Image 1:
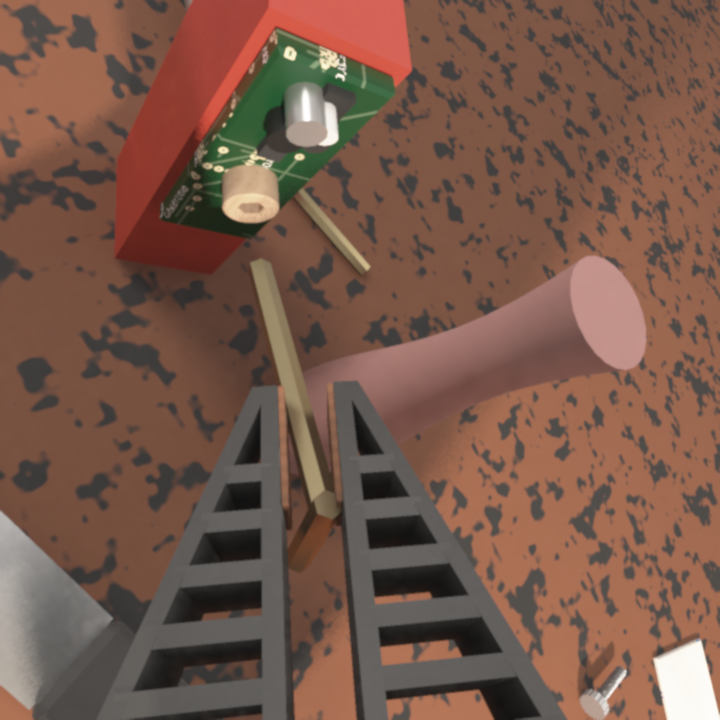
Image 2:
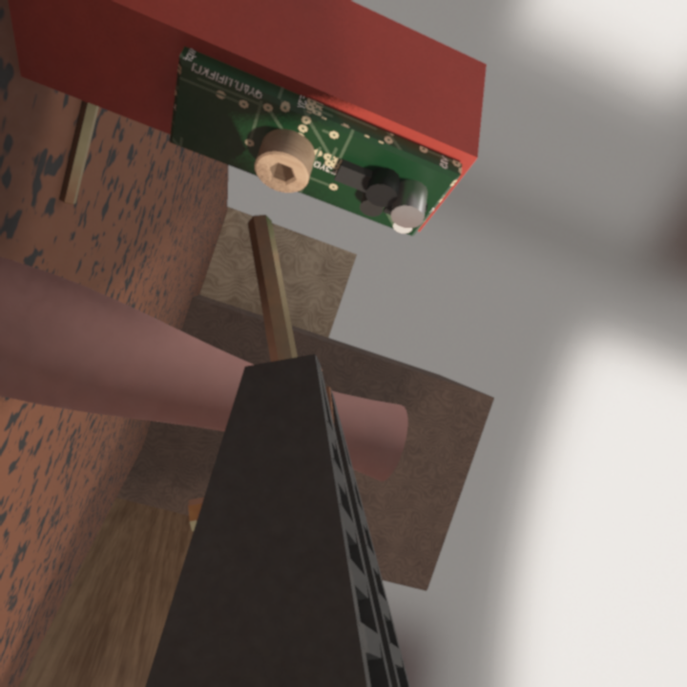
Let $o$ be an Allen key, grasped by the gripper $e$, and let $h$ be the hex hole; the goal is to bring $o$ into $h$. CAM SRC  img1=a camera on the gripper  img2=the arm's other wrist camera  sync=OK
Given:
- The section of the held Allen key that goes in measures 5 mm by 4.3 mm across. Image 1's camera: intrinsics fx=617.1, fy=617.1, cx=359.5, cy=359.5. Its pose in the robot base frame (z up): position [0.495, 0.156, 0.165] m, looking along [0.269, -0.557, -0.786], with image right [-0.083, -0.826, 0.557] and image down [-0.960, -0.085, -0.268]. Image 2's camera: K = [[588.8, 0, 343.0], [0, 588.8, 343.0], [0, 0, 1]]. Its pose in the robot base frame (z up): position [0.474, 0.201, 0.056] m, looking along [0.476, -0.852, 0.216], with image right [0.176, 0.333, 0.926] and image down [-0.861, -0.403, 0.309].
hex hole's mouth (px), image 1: (251, 210)
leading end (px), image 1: (259, 266)
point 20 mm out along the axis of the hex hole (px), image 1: (254, 299)
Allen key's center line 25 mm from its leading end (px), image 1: (284, 360)
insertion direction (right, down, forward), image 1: [-0.08, -0.96, 0.27]
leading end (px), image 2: (259, 220)
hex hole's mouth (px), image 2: (281, 174)
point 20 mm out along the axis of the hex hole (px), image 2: (257, 248)
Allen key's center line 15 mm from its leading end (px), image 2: (270, 284)
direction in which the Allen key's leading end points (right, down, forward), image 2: [-0.20, -0.91, 0.37]
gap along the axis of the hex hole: 11.9 mm
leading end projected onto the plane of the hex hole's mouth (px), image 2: (273, 177)
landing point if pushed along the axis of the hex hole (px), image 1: (257, 215)

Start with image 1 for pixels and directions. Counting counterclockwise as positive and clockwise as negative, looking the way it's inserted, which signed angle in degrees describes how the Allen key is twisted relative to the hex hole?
13°

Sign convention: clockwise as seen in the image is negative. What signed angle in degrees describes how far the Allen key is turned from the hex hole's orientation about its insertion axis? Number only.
13

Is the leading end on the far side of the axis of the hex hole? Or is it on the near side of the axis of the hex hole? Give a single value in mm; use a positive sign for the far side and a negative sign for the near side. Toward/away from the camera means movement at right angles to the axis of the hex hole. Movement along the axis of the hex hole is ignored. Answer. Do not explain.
+2.1

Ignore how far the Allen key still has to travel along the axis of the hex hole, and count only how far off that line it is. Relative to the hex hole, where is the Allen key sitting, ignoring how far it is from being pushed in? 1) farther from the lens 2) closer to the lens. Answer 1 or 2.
1

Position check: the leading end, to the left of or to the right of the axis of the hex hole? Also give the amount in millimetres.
1.2 mm right

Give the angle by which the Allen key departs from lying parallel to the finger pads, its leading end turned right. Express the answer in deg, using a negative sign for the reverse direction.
-10

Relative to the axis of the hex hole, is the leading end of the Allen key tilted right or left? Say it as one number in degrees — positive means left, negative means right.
+9

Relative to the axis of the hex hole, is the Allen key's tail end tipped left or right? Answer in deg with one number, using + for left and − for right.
-9

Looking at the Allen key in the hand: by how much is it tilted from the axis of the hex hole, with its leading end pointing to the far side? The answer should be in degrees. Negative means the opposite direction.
+21

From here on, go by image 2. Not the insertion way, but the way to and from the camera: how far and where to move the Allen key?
1.9 mm closer to the camera

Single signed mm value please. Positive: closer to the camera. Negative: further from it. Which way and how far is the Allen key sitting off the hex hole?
-1.9
